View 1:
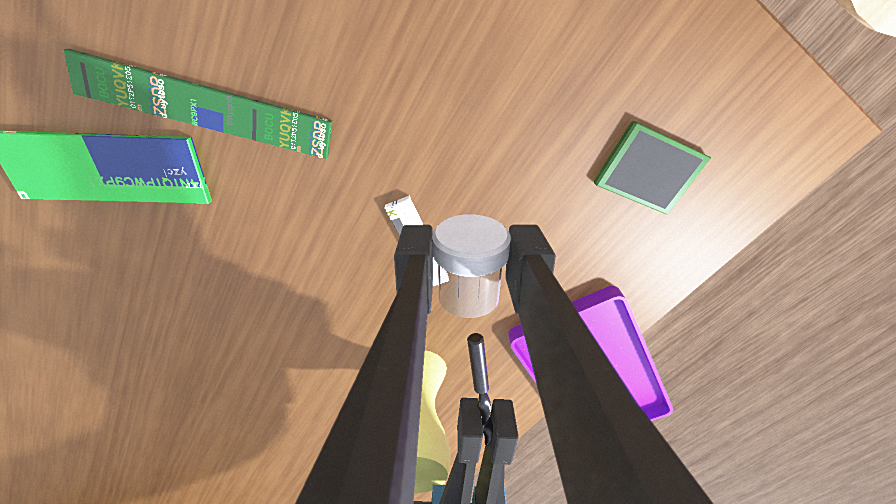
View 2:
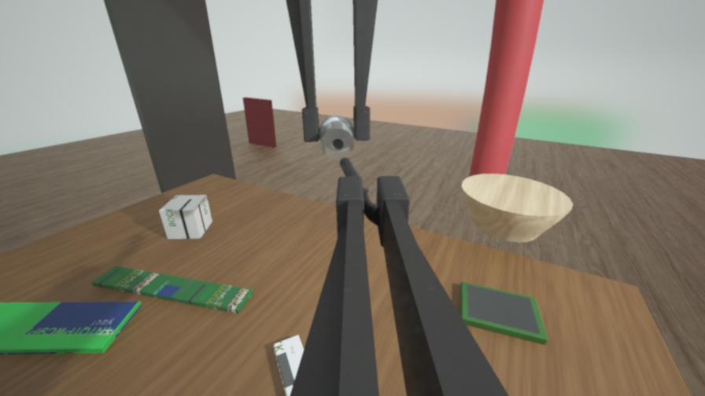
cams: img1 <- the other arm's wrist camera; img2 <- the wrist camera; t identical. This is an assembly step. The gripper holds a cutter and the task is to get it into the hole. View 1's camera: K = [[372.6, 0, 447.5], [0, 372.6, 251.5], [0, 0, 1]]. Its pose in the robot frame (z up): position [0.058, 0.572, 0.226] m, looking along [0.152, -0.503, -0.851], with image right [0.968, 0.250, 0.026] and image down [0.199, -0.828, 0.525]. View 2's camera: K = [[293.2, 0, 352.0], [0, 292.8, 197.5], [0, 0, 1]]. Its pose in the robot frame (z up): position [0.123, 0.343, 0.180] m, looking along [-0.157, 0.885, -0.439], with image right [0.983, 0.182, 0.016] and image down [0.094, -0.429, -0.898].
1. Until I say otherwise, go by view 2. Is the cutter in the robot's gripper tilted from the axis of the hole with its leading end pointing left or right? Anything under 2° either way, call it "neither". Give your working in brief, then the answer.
Leading end at (344, 162)
50 mm back along its center line: (369, 205)
If it were straight, that would be at (351, 216)
The difference has a component of 18.4 px right
At about 2.77 px/mm, that's 18.4 / 2.77 = 6.6 mm
Its rear end leans asin(6.6 / 50) = 8° that way, so its leading end points left
Final answer: Left
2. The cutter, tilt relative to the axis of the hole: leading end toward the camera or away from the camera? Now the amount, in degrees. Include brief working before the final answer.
Leading end at (344, 162)
50 mm back along its center line: (369, 205)
If it were straight, that would be at (351, 216)
The difference has a component of 8.6 px toward the camera
At about 2.33 px/mm, that's 8.6 / 2.33 = 3.7 mm
Its rear end leans asin(3.7 / 50) = 4° that way, so its leading end points away from the camera
Final answer: Away, 4°
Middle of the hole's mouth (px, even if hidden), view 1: (468, 296)
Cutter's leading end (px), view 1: (475, 337)
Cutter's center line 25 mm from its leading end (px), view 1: (481, 385)
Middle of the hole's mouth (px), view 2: (337, 144)
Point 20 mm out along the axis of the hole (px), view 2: (338, 157)
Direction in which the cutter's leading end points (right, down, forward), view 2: [-0.20, -0.41, 0.89]
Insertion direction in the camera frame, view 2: [-0.07, -0.50, 0.87]
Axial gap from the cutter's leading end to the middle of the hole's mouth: 21.4 mm
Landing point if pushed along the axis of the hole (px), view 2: (343, 147)
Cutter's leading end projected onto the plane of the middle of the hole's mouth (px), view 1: (478, 292)
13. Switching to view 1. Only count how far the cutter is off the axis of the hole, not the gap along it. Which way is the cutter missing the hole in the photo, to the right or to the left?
It's missing it to the right.
